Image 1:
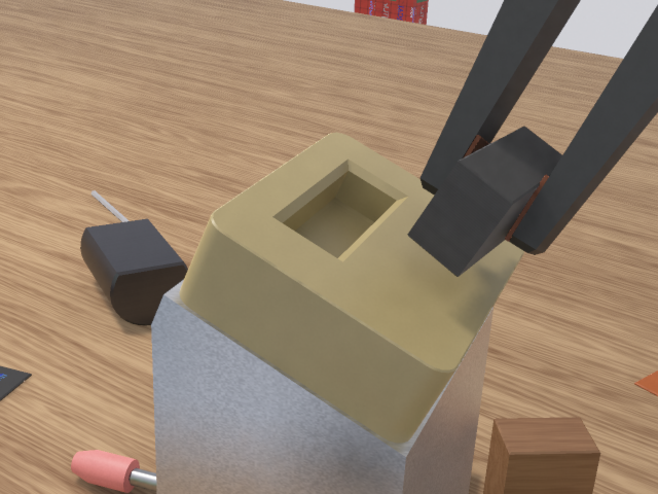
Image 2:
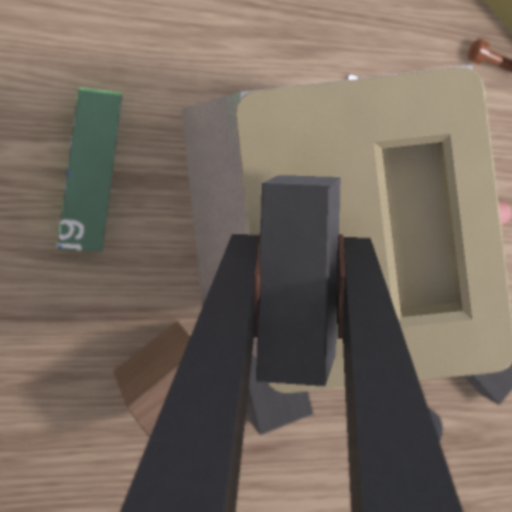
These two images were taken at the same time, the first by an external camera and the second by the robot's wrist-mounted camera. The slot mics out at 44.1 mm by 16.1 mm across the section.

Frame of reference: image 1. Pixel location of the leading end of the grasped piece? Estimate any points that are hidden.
[467, 231]
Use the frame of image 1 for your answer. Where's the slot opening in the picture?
[345, 205]
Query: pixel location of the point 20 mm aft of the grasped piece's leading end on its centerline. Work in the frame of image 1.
[511, 170]
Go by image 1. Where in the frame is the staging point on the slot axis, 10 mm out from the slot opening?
[361, 174]
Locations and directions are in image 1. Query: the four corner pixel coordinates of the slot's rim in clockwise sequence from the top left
[282, 218], [351, 164], [400, 194], [339, 254]
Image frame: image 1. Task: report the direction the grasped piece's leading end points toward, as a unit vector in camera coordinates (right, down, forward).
[-0.45, 0.72, 0.52]
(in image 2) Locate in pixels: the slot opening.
[422, 230]
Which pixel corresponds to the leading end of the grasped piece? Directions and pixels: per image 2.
[307, 264]
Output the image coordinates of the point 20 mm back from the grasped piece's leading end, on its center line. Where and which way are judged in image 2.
[295, 281]
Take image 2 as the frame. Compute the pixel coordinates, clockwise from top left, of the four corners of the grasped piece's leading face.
[281, 176], [338, 178], [334, 352], [276, 348]
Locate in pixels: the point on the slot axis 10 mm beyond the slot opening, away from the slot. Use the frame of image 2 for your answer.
[426, 236]
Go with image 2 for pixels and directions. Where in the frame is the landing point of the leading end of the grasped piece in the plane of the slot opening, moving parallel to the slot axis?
[309, 256]
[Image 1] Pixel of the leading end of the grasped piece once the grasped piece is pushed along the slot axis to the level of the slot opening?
[448, 262]
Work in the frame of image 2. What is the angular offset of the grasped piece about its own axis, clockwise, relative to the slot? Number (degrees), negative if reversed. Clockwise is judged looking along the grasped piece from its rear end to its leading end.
8
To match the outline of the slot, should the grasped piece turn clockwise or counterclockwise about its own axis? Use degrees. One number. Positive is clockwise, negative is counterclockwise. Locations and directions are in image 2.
-8
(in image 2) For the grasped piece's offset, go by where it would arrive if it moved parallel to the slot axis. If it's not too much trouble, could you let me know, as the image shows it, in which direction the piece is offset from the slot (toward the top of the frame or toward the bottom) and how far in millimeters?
Toward the bottom of the frame, 7.0 mm
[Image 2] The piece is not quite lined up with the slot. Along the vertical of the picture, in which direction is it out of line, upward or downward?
Downward
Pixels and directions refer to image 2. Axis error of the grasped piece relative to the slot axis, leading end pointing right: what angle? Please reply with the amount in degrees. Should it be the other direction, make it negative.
5
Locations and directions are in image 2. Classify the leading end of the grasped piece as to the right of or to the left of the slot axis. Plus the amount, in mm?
Left, 29.3 mm
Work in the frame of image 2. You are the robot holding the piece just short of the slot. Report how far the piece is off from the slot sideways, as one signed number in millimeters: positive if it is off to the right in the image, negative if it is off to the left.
-29.3 mm
